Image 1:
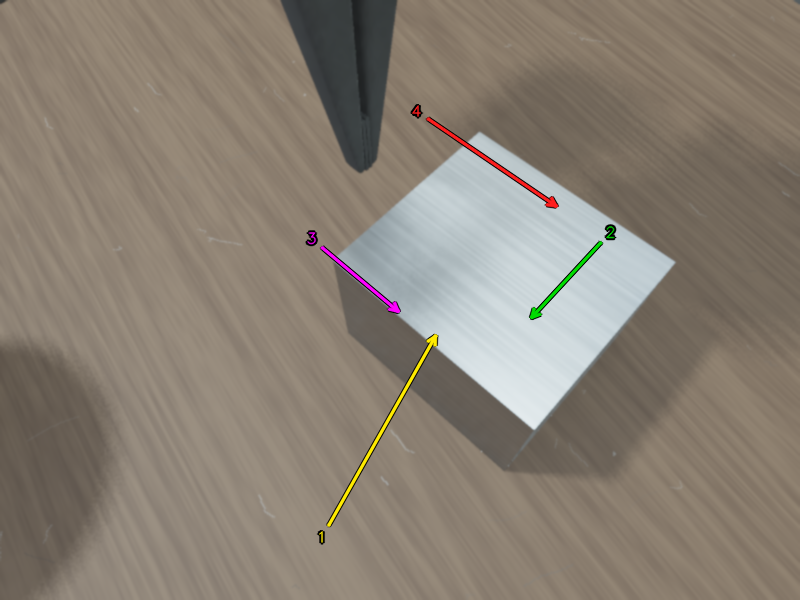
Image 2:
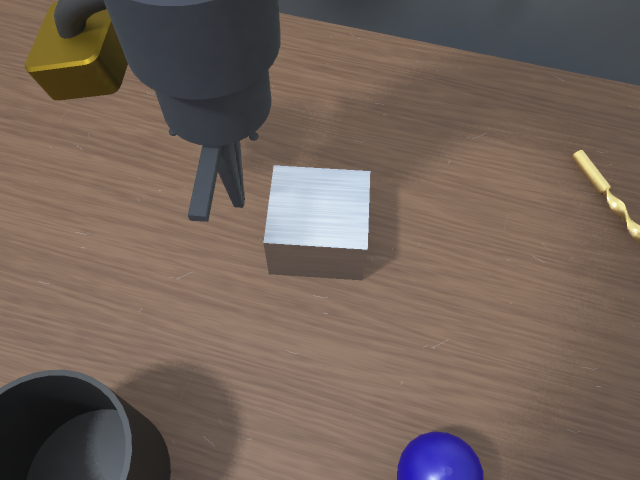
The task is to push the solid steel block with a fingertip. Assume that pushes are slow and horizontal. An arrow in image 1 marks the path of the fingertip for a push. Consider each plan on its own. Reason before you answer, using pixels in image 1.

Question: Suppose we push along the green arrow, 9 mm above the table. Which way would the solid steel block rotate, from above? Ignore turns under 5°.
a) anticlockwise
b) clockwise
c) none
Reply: Center of mass: (491, 302)
Path: (600, 242) to (531, 317)
Looking along the push, its line passes 10 mm left of the center of mass.
Pushing on the left turns it clockwise.
Answer: b

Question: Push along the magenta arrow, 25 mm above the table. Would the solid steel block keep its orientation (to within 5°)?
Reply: Center of mass: (491, 302)
Path: (322, 247) to (398, 311)
Looking along the push, its line passes 22 mm right of the center of mass.
Pushing on the right turns it counterclockwise.
Answer: No.
